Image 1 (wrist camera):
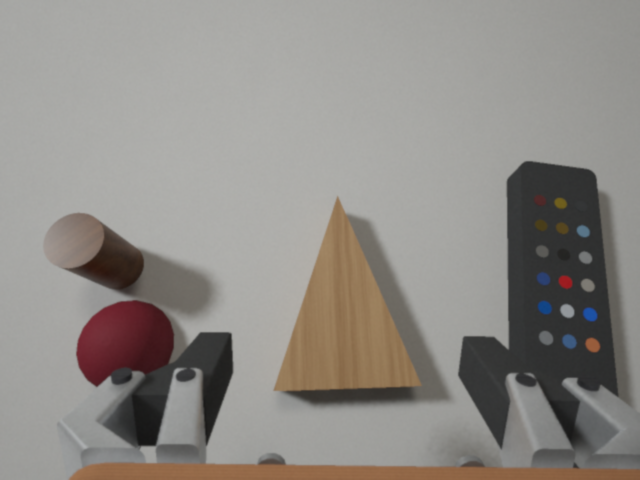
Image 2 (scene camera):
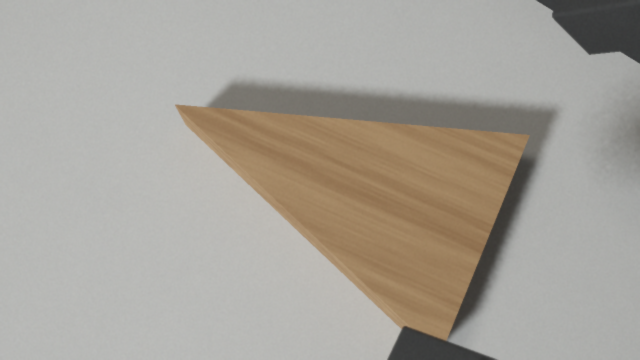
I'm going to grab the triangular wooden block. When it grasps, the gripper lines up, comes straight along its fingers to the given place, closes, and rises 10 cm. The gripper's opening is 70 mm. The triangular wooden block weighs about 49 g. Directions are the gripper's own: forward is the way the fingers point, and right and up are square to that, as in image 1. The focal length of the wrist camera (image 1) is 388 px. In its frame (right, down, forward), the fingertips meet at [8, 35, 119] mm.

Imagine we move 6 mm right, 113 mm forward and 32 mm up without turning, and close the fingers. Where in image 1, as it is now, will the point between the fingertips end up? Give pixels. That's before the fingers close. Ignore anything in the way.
[344, 194]

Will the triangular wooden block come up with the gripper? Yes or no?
No

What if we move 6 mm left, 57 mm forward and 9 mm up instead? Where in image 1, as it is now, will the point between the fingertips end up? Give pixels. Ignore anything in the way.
[324, 266]
